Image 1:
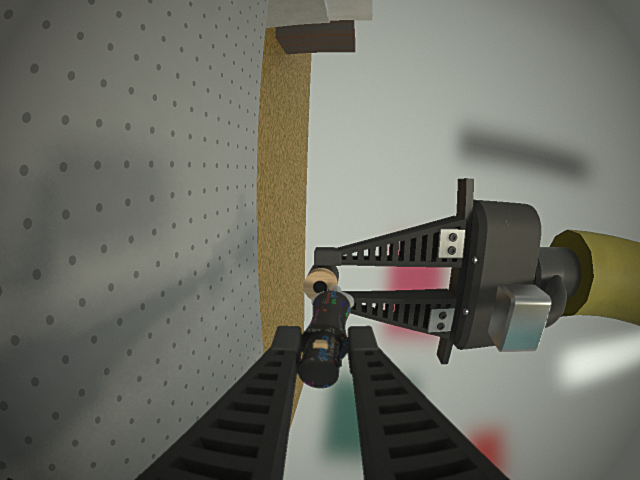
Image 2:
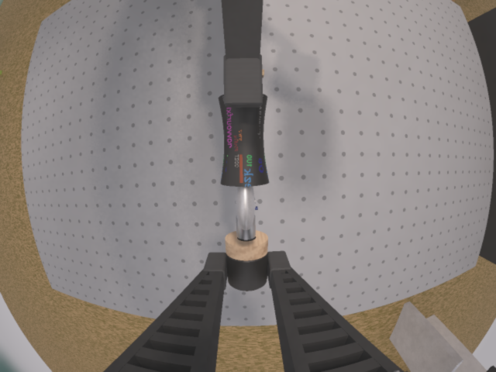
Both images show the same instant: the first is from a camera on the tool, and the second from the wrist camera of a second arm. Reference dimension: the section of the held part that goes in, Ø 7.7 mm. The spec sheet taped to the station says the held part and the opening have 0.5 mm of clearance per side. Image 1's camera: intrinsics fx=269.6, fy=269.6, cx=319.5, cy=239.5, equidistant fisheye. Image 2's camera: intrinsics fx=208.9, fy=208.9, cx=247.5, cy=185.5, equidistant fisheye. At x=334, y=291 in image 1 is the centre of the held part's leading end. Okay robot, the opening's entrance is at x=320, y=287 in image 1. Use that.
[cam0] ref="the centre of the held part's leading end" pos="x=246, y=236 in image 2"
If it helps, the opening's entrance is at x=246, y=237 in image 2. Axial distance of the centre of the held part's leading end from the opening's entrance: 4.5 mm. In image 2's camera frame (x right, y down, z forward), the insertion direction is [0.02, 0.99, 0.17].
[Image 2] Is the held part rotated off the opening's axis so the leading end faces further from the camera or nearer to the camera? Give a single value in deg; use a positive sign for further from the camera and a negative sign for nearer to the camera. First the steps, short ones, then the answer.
Leading end at x=246, y=236
50 mm back along its center line: x=243, y=109
If it were straight, that would be at x=243, y=109
The difference has a component of 0.1 px further from the camera
At about 0.52 px/mm, that's 0.1 / 0.52 = 0.2 mm
Its rear end leans asin(0.2 / 50) = 0° that way
=> 0
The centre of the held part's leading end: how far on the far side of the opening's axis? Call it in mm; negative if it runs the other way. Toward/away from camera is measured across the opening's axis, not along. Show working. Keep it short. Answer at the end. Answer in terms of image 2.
Image 2: leading end at x=246, y=236, opening at x=246, y=237
Image 1: leading end at x=334, y=291, opening at x=320, y=287
Let g be the gap along the axis, d the offset away from image 2's camera, and s the offset to the right in image 2
s ≈ -0.1 mm
In image 2 it looks 0.6 mm out along the axis: 0.92 g + 0.4 d = 0.6
In image 1 it looks 8.4 mm across the axis (right is positive): -0.96 d - 0.3 s = 8.4
Solving: g = 4.4 mm, d = -8.7 mm
=> -8.7
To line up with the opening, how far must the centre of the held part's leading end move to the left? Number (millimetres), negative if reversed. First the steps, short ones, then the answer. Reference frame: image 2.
Leading end at x=246, y=236, opening at x=246, y=237
Gap along the axis ≈ 4.5 mm
Pushed straight in, it lands at x=246, y=245
Its miss has a component of 0.3 px to the left
Scale that way ≈ 2.3 px/mm
Offset = 0.3 / 2.3 = 0.1 mm
=> -0.1
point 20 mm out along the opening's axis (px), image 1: x=315, y=301
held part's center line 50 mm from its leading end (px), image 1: x=325, y=339
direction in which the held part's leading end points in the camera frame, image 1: [0.12, -0.20, 0.97]
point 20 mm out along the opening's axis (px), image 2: x=245, y=194
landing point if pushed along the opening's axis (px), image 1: x=335, y=288
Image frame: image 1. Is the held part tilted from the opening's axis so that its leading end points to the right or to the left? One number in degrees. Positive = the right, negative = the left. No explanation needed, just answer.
0
